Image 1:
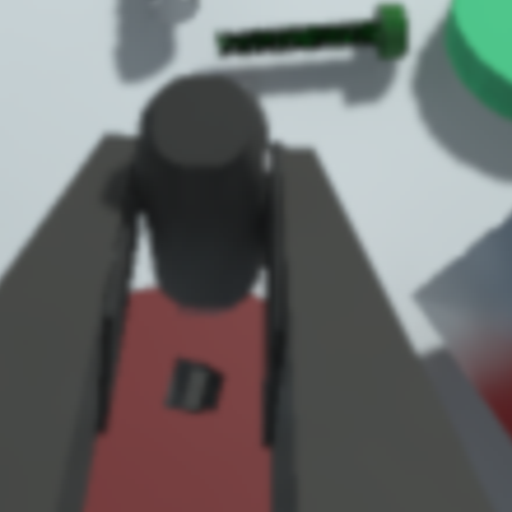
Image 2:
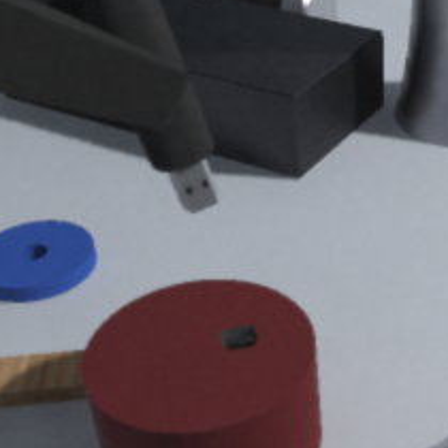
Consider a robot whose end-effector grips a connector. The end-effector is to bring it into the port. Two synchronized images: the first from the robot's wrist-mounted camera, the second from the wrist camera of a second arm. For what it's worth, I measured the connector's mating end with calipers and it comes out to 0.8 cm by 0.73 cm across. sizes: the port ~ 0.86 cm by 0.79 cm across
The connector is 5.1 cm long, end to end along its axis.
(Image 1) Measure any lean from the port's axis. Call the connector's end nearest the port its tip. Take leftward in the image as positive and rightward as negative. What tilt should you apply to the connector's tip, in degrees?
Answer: 2°
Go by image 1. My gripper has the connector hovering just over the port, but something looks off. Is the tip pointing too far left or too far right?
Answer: Too far right.
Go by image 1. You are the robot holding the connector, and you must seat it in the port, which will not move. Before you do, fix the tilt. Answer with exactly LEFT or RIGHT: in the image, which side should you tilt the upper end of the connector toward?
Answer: RIGHT
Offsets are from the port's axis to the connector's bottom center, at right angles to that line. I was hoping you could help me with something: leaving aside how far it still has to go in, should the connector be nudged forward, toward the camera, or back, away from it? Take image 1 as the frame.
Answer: back
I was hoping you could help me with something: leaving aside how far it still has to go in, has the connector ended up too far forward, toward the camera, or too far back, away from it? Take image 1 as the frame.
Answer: forward
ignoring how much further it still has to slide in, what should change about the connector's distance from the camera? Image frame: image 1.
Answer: make it farther
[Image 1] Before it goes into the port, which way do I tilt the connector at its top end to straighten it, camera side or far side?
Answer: Far side
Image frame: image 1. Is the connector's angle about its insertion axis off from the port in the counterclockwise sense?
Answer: Yes.
